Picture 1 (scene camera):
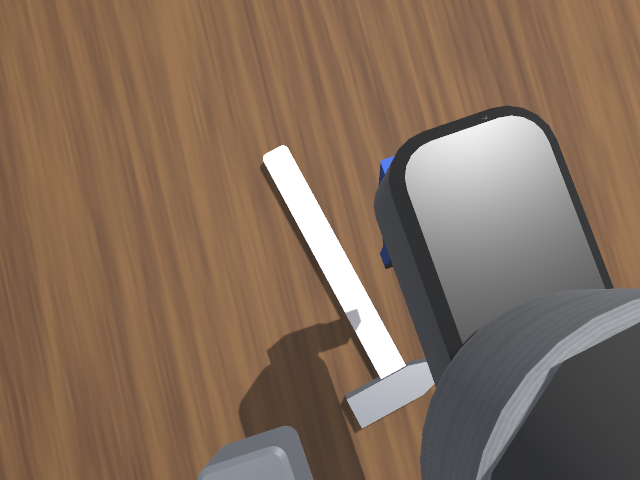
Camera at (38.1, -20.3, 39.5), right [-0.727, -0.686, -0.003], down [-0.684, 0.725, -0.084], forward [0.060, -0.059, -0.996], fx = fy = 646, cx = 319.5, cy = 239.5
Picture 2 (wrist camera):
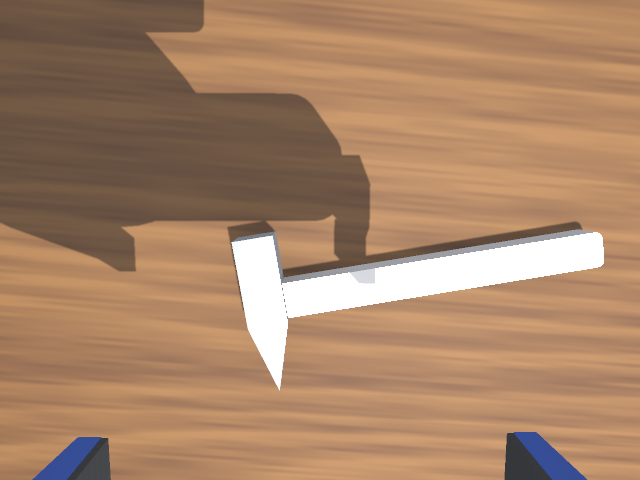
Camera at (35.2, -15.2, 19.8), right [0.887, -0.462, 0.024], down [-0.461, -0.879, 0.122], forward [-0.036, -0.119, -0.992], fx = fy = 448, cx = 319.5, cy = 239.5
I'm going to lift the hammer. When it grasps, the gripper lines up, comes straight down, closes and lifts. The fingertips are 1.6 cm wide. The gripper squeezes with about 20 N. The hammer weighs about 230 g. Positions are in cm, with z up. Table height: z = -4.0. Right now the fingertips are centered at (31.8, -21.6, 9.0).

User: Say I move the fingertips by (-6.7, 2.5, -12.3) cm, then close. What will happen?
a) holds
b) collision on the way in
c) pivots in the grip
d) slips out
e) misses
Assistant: b

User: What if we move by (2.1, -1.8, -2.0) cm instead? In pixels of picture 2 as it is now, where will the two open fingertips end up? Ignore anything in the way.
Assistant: (230, 444) and (561, 440)
